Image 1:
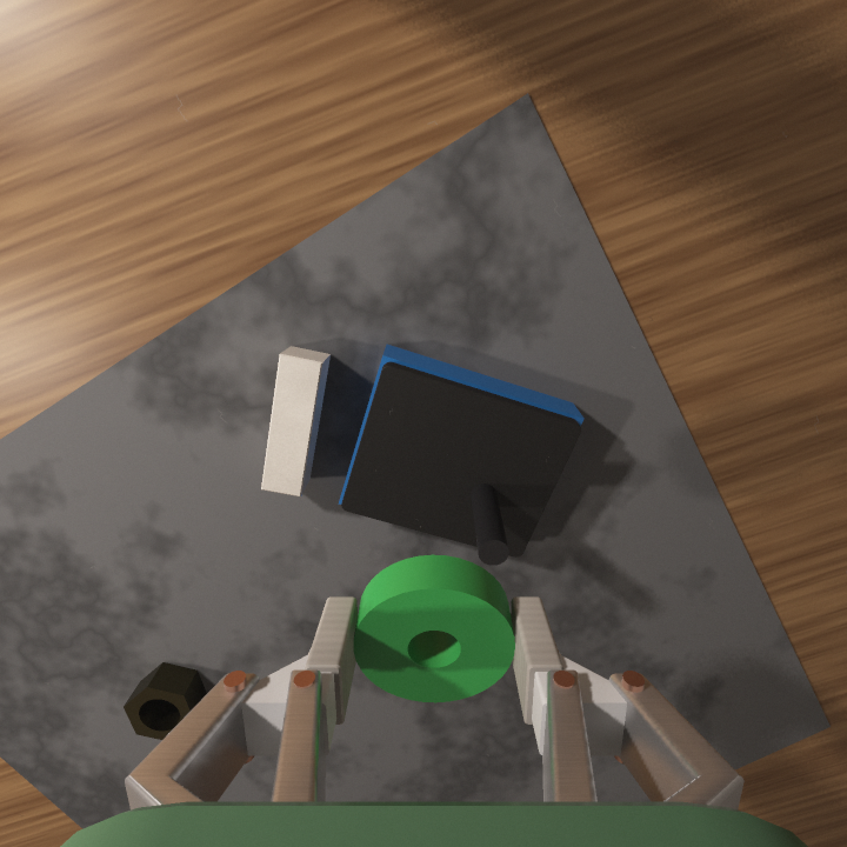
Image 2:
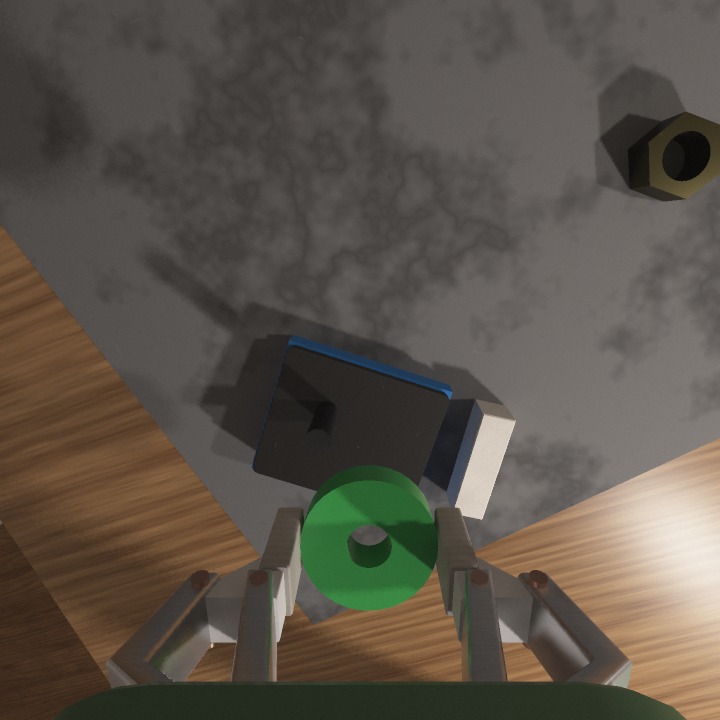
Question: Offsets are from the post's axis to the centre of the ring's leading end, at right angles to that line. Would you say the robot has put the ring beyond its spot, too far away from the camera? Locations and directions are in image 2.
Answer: Yes
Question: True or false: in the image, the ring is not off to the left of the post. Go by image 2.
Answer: True
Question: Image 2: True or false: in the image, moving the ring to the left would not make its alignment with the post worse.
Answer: True
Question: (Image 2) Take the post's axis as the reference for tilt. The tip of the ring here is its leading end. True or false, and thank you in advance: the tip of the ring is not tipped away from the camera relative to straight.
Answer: False
